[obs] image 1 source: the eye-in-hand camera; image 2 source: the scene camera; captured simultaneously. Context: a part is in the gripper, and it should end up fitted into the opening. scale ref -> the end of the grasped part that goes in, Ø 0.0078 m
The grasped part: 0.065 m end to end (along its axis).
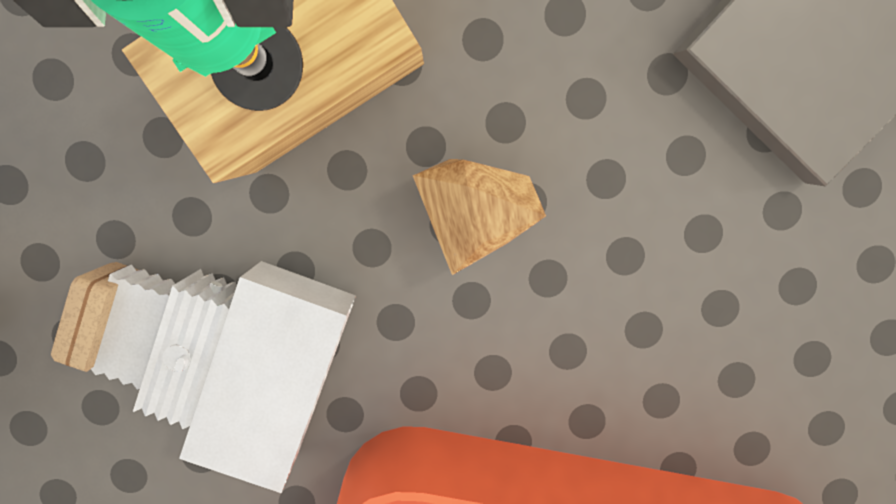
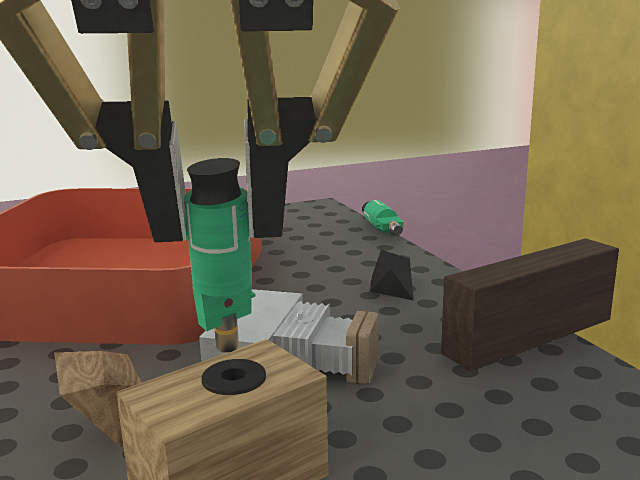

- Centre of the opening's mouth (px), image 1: (254, 62)
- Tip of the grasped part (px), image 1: (248, 58)
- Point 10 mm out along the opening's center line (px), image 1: (243, 58)
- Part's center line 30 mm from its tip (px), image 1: (201, 13)
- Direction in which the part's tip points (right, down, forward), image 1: [0.00, -0.02, 1.00]
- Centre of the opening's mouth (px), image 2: (233, 373)
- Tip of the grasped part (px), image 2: (227, 346)
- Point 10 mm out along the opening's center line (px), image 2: (231, 347)
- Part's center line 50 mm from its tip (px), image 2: (217, 213)
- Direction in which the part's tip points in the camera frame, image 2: [0.00, 0.89, 0.46]
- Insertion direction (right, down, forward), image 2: [0.02, 0.95, 0.31]
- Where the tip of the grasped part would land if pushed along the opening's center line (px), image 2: (229, 373)
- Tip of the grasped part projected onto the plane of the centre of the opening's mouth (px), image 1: (261, 62)
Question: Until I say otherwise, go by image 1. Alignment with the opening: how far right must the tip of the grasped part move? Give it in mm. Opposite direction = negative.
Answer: -1.5
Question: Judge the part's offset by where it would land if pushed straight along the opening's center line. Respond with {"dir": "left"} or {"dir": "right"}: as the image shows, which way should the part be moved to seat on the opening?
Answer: {"dir": "left"}
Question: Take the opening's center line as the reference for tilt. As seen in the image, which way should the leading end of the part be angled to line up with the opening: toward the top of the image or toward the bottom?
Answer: top
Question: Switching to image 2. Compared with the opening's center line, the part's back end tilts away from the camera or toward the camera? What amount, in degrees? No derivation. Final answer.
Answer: Toward, 9°
